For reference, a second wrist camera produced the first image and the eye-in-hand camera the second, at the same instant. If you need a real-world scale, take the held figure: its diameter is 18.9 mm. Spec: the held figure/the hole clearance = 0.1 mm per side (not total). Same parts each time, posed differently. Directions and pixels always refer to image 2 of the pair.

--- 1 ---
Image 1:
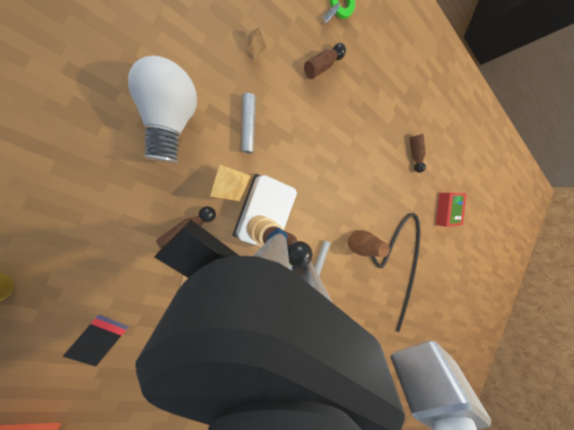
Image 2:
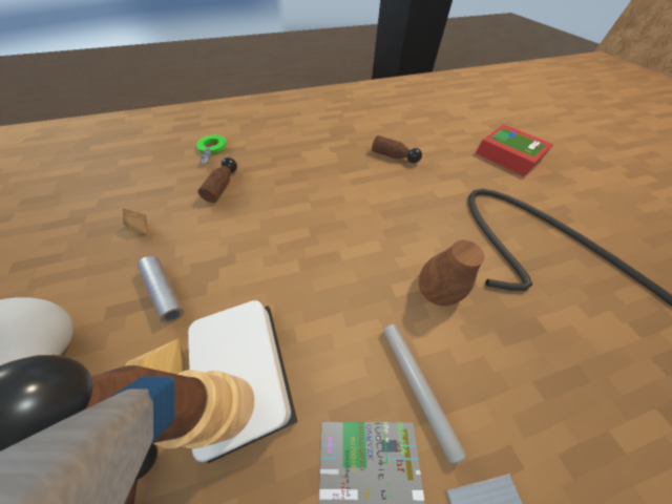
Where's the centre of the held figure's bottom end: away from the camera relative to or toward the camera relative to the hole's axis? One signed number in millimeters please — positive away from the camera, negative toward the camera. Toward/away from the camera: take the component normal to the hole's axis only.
0

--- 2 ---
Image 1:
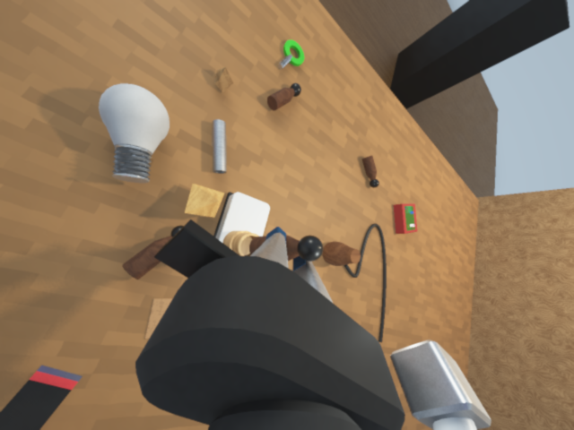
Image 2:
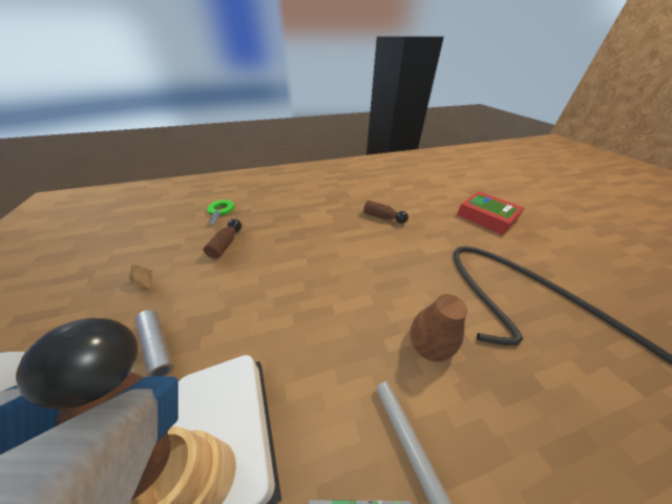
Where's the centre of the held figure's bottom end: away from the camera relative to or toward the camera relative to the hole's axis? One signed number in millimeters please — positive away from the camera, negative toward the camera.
0
